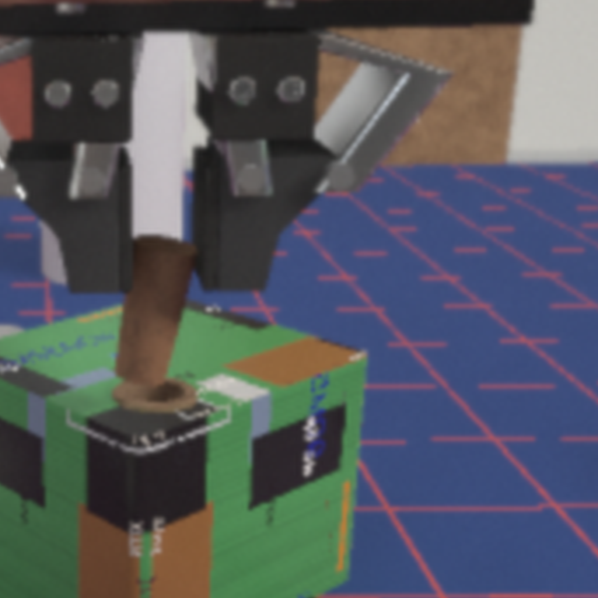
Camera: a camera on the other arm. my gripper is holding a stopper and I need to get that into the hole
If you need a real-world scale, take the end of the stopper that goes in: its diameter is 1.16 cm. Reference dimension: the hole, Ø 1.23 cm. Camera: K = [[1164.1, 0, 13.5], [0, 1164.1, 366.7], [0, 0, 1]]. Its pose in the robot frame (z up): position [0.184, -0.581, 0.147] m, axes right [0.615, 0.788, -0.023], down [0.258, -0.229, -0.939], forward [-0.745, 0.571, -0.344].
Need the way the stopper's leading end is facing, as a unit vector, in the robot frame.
[-0.13, -0.10, -0.99]
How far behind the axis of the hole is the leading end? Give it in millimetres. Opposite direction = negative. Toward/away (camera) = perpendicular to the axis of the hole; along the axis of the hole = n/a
-10.5
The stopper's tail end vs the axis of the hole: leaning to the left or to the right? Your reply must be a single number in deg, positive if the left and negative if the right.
-9.7
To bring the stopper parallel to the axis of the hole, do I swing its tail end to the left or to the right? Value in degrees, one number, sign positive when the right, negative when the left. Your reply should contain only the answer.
-9.7
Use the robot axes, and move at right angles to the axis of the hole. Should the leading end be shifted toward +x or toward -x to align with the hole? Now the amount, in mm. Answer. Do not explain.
-x, 5.2 mm
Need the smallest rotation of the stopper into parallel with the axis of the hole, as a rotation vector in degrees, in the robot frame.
[6, -8, 0]
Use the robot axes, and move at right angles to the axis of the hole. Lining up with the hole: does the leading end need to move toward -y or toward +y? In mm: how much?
+y, 9.6 mm
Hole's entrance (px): (155, 390)
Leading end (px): (139, 375)
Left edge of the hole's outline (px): (125, 390)
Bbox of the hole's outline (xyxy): [125, 380, 185, 401]
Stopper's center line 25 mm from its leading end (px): (163, 254)
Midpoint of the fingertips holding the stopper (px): (162, 275)
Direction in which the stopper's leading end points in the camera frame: [-0.14, 0.91, 0.38]
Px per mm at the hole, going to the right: 4.9
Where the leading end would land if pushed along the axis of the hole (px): (139, 409)
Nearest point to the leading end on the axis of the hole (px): (155, 357)
